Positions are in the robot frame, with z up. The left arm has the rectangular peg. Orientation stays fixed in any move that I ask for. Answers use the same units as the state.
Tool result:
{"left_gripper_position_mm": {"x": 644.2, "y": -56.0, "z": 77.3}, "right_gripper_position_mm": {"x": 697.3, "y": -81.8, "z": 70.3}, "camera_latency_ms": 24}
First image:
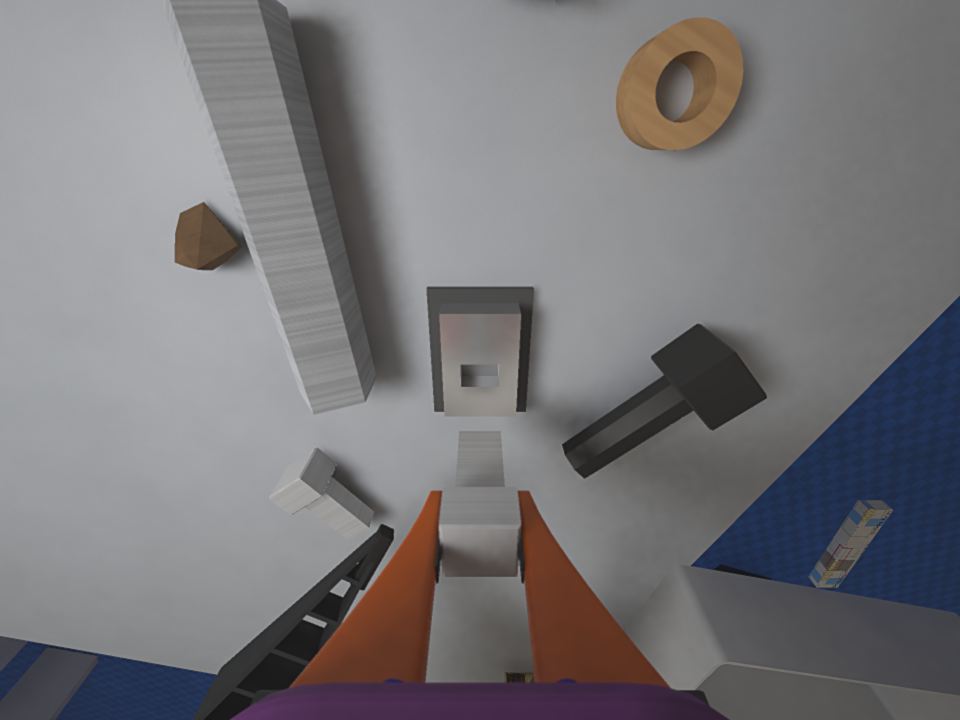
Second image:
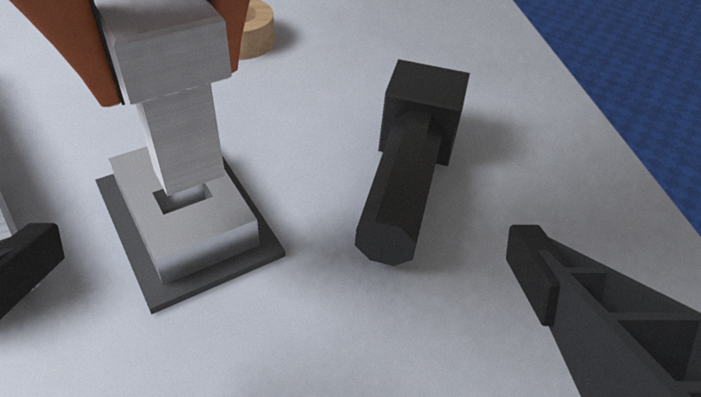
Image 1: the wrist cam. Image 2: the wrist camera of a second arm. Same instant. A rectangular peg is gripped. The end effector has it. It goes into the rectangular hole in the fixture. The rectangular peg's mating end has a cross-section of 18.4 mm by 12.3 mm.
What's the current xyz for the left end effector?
{"x": 644.2, "y": -56.0, "z": 77.3}
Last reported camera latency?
24 ms
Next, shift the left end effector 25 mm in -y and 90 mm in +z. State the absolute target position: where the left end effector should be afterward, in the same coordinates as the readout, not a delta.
{"x": 644.2, "y": -81.0, "z": 167.3}
